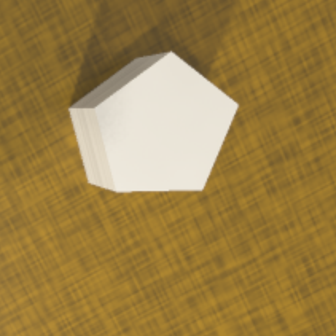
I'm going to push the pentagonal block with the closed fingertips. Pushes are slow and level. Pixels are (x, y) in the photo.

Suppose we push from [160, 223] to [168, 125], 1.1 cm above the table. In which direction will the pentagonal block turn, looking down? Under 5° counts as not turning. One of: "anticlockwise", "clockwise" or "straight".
anticlockwise
